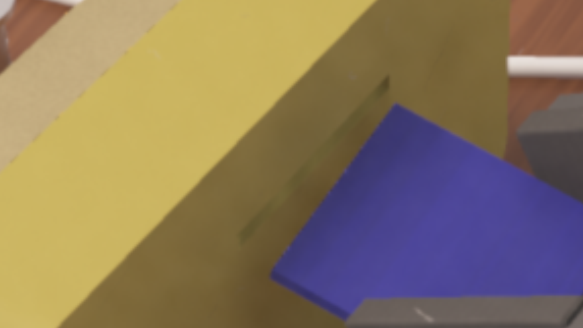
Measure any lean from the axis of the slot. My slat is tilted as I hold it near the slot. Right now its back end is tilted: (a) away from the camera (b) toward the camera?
a
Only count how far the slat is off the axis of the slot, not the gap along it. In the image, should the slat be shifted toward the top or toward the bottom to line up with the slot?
Toward the top
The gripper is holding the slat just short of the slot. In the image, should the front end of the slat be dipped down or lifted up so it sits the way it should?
down
